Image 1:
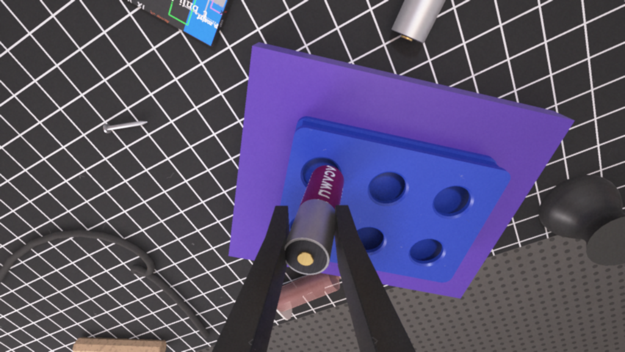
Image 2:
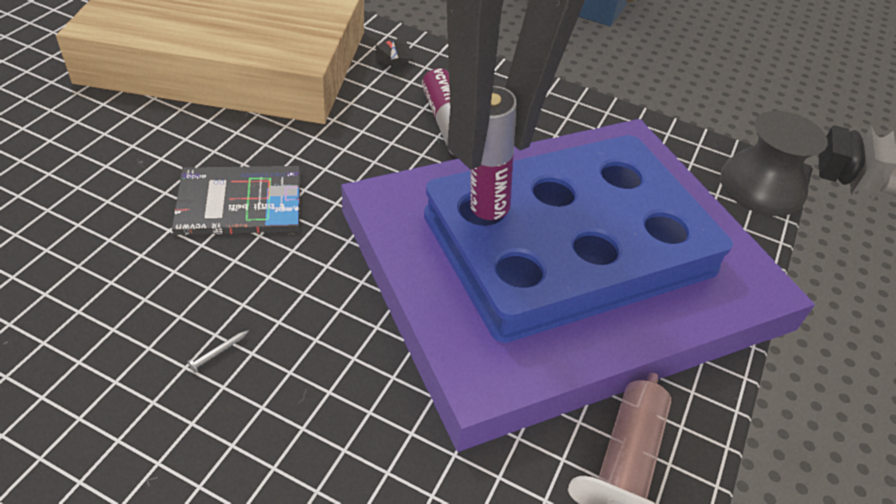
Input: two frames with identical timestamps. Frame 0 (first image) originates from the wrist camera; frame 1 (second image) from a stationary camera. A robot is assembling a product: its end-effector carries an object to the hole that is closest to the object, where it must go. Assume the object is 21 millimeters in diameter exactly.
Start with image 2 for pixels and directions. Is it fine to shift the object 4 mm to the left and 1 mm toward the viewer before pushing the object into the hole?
No. Tilt the object's rear end 6° to the right and 6° away from the viewer, pivoting on its leading end. Then make that move, and slide it straight in.
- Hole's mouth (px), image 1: (321, 175)
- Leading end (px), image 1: (327, 180)
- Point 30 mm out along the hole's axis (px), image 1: (320, 201)
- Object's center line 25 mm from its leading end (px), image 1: (321, 201)
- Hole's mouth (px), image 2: (481, 208)
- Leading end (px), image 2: (490, 204)
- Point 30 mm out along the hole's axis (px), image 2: (488, 164)
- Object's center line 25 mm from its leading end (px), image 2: (491, 171)
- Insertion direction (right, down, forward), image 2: [-0.08, 0.67, 0.73]
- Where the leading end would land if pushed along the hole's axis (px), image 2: (490, 207)
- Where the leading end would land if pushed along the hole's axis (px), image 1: (327, 178)
